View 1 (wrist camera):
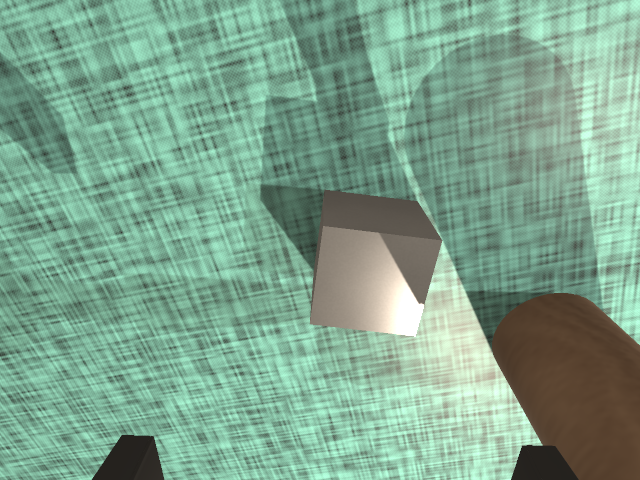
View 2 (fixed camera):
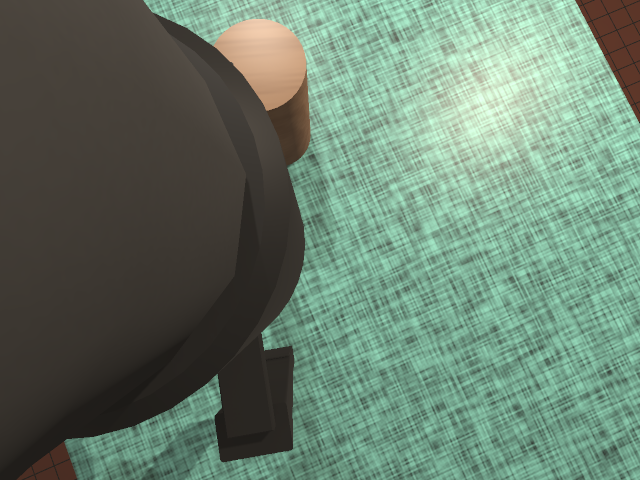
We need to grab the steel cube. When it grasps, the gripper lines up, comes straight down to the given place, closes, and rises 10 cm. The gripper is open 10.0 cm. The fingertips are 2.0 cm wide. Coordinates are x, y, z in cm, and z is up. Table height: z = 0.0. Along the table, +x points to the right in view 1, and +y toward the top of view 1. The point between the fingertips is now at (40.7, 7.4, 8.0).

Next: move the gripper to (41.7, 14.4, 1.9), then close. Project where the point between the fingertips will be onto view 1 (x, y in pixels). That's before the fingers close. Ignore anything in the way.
(367, 166)

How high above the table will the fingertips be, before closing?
1.9 cm

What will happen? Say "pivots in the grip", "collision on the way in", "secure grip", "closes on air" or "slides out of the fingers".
closes on air
